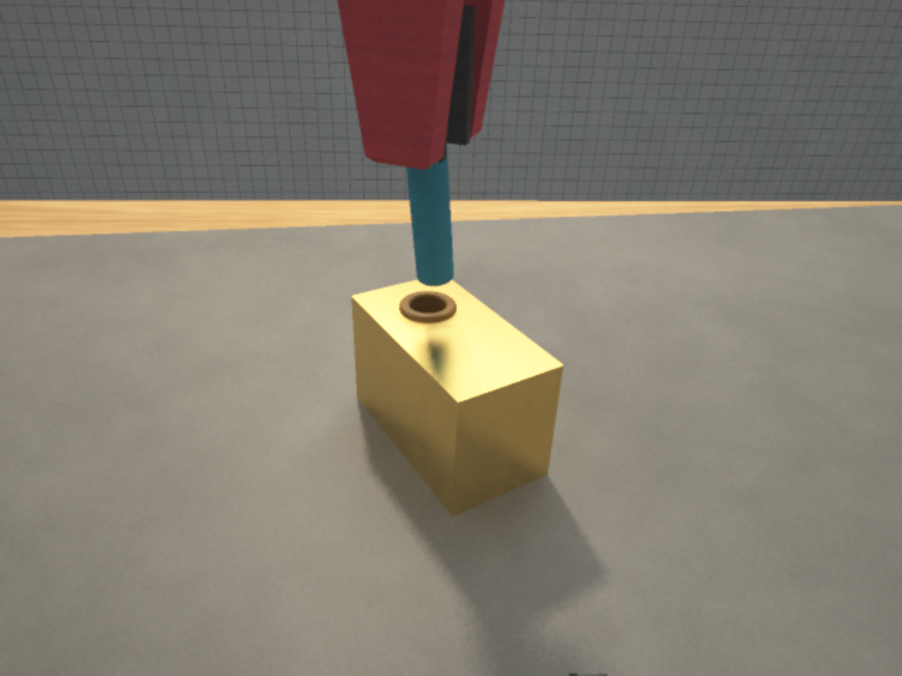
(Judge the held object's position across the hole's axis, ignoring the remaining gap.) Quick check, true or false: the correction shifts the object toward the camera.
False

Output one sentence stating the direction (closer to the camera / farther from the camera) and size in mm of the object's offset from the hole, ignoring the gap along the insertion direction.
The object is 1.6 mm closer to the camera.

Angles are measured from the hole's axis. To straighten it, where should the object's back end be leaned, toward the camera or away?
It should be leaned away from the camera.

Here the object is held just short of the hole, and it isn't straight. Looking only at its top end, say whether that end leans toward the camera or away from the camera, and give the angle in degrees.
Toward the camera, 9°

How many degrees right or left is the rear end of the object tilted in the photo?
5° left.

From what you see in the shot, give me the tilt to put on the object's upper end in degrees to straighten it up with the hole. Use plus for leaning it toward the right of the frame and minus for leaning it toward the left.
5°

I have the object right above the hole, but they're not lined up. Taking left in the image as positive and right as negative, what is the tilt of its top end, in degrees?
5°

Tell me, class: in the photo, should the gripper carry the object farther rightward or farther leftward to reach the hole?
It should carry it farther leftward.

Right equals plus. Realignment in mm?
-1.7 mm

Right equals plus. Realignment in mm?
-1.7 mm
